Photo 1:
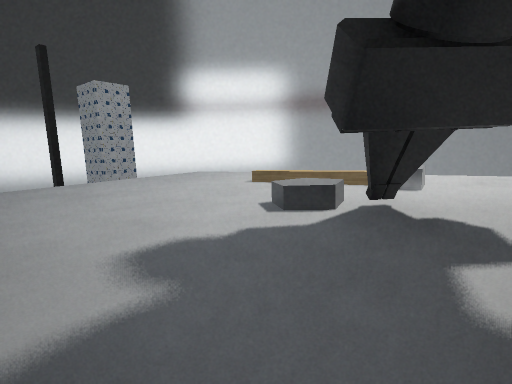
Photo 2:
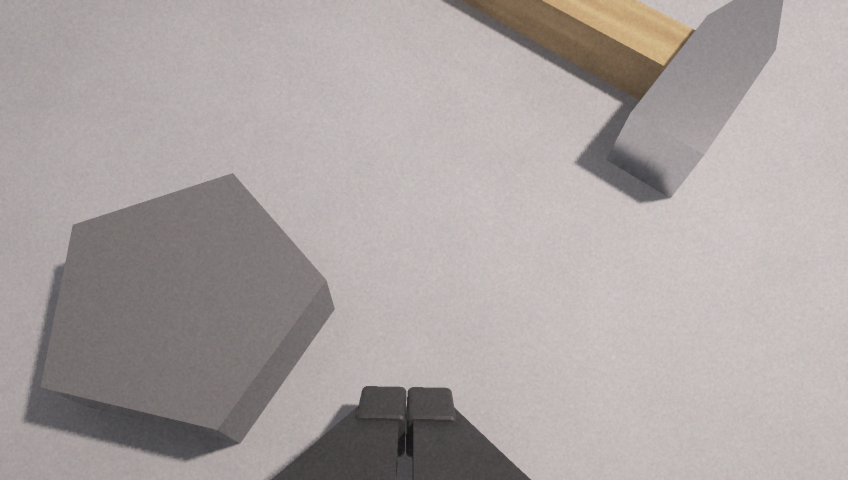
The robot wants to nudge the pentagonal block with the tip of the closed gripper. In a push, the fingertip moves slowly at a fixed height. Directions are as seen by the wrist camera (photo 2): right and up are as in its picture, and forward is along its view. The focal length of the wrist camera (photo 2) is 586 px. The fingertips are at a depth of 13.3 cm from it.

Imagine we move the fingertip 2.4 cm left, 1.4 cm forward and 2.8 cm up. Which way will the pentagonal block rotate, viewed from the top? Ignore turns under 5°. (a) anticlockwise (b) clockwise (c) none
a

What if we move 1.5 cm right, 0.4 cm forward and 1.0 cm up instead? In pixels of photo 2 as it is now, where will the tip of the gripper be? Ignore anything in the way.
[470, 355]
